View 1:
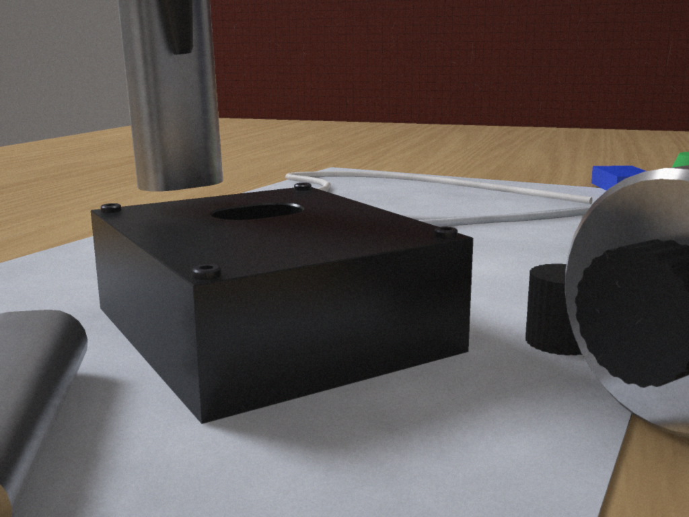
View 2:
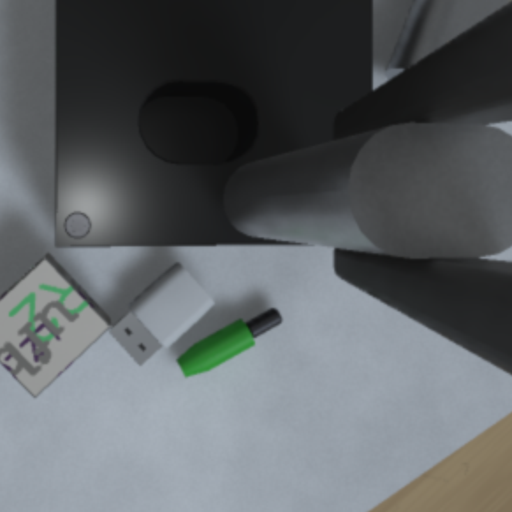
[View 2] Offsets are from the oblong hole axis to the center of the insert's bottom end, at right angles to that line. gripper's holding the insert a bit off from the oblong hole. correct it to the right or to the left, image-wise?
to the left
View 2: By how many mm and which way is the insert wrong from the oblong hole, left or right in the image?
18.9 mm right
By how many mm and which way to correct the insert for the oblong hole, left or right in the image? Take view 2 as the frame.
18.9 mm left
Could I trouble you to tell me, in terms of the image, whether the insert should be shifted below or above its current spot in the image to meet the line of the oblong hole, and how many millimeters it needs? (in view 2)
Above, 20.0 mm
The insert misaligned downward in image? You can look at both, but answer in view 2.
Yes
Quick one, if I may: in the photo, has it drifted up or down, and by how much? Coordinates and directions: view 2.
Down, 20.0 mm
